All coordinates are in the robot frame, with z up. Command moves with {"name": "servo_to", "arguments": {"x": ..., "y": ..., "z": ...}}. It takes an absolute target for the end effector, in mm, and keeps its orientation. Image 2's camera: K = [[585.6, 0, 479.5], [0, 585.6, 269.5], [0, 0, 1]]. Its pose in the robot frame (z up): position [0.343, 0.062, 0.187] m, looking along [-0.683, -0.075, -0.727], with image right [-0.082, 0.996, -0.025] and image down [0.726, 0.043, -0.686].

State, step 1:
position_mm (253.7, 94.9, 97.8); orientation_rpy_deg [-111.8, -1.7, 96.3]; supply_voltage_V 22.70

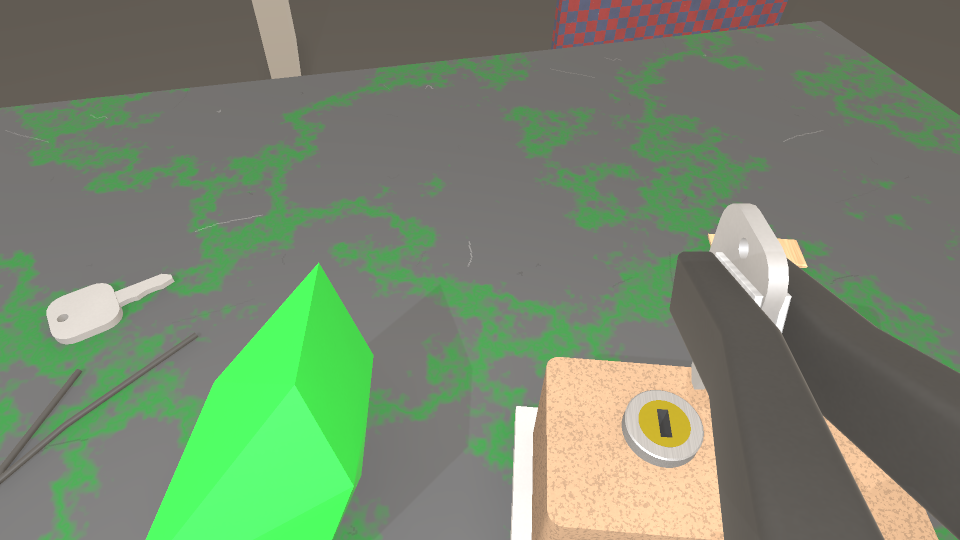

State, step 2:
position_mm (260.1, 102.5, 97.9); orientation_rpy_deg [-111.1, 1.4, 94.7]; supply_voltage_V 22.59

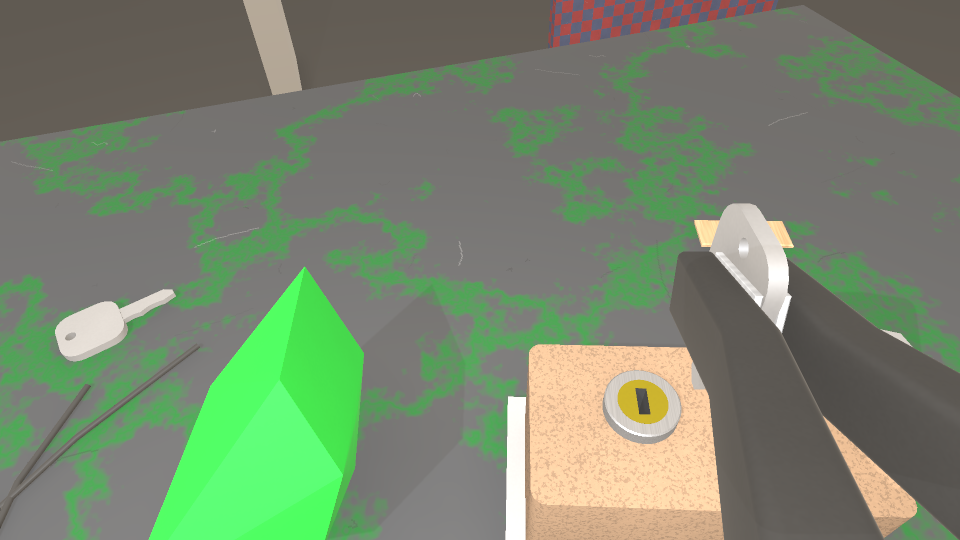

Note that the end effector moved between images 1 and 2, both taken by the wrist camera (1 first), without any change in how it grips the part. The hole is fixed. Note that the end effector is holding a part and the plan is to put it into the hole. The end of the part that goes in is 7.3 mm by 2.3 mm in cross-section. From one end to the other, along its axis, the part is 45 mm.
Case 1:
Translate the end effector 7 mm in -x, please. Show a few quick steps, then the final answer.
Now at (260.1, 102.5, 97.9)
Move by (-7.0, 0.0, 0.0)
x: 260.1 - 7.0 = 253.1
y: 102.5 + 0.0 = 102.5
z: 97.9 + 0.0 = 97.9
=> {"name": "servo_to", "arguments": {"x": 253.1, "y": 102.5, "z": 97.9}}

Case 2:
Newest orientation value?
[-111.1, 1.4, 94.7]

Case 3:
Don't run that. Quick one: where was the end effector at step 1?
(253.7, 94.9, 97.8)
